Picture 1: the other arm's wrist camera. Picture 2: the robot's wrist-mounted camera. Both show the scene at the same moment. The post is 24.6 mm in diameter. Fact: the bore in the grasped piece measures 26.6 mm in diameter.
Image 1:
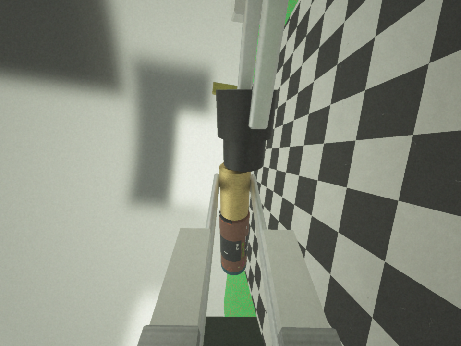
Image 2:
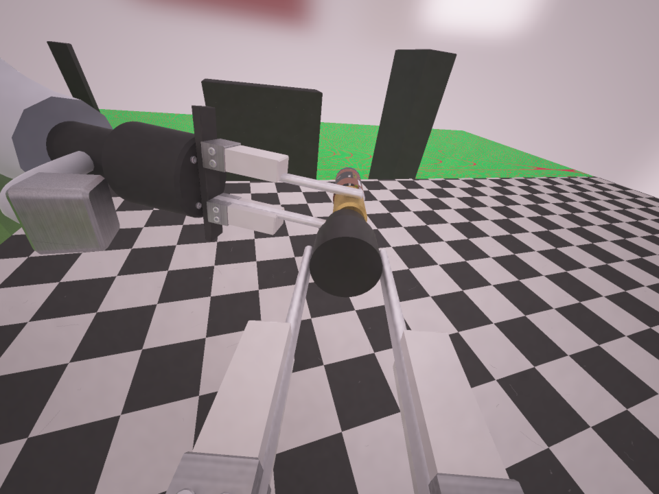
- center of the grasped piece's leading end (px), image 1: (243, 163)
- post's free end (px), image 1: (235, 164)
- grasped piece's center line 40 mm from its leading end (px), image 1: (245, 105)
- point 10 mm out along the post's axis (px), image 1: (235, 152)
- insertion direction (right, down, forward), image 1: [0.00, 0.89, 0.46]
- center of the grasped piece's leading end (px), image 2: (345, 229)
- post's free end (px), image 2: (349, 220)
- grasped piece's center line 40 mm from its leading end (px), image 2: (345, 259)
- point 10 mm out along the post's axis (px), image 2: (349, 226)
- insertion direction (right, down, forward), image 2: [0.06, -0.48, 0.87]
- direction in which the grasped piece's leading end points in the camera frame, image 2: [0.06, -0.48, 0.87]
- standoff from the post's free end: 1.9 mm
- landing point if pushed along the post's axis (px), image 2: (345, 228)
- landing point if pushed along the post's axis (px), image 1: (243, 165)
